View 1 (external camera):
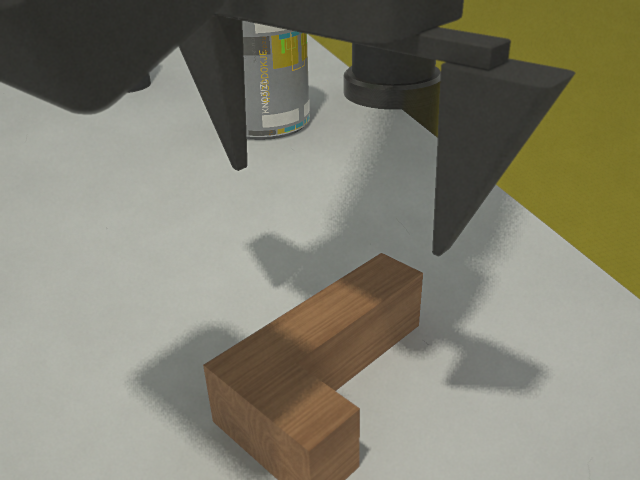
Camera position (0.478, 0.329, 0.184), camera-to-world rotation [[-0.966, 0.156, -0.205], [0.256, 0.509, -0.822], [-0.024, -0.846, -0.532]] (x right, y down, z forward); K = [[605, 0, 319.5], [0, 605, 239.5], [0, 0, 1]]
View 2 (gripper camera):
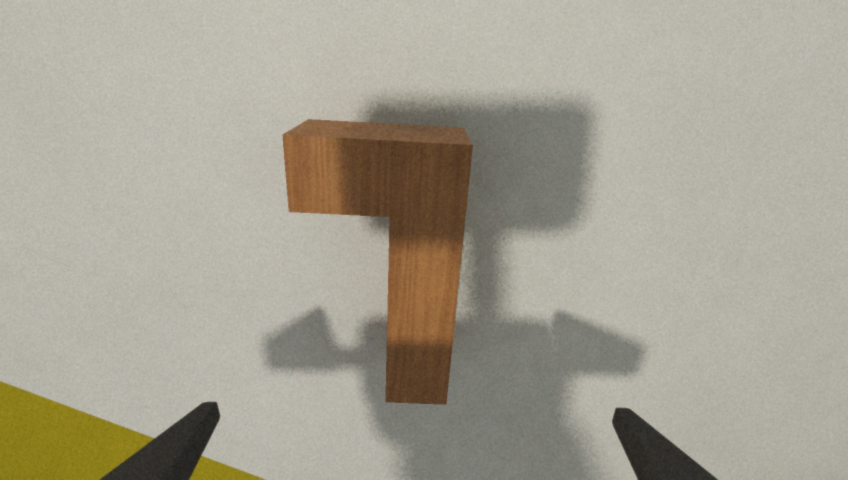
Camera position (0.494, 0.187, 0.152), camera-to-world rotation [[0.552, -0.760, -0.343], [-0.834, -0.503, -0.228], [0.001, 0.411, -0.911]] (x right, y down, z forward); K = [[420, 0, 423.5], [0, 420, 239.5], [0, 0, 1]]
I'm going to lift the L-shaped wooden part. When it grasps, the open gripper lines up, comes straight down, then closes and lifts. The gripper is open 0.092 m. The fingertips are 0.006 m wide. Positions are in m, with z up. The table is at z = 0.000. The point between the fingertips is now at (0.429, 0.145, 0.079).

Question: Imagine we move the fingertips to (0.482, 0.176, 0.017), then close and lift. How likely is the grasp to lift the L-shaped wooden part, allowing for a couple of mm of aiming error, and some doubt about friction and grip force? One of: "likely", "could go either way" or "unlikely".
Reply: unlikely

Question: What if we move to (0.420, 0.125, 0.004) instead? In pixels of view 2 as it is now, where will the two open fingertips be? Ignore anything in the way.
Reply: (338, 300) and (560, 303)

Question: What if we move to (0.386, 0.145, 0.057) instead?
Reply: (198, 437) and (489, 441)

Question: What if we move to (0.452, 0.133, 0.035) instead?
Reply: (346, 269) and (636, 274)
